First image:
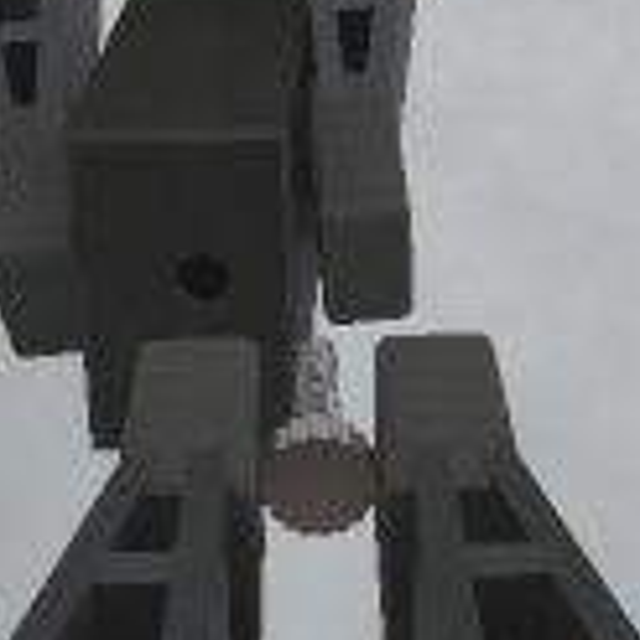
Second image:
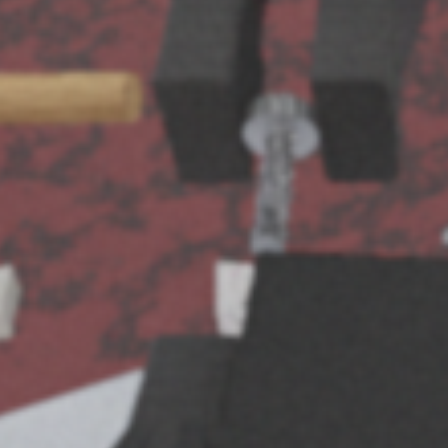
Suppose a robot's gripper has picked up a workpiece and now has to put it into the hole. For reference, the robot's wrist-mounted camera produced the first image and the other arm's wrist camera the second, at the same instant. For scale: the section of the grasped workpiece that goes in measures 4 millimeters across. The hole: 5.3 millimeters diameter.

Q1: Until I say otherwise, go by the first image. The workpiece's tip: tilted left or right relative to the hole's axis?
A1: left
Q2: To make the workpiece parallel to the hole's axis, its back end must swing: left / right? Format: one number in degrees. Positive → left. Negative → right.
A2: +3
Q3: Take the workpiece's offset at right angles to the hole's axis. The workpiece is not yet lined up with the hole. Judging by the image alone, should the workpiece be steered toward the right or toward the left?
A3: Toward the left
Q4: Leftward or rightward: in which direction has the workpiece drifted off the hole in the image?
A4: Rightward
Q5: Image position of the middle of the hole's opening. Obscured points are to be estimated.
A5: [203, 280]
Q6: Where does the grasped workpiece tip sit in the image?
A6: [316, 352]
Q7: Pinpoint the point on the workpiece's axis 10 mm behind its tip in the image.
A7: [317, 417]
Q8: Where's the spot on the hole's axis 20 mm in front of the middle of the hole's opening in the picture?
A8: [176, 403]
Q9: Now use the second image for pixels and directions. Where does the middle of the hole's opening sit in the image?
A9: [359, 337]
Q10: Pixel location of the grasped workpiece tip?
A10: [268, 249]
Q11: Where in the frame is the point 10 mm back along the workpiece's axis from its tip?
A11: [276, 177]
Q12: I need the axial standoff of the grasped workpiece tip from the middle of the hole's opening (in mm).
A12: 10.8
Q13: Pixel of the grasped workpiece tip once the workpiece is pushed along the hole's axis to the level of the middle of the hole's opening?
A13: [252, 335]
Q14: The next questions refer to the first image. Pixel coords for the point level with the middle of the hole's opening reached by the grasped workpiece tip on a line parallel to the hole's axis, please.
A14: [321, 289]
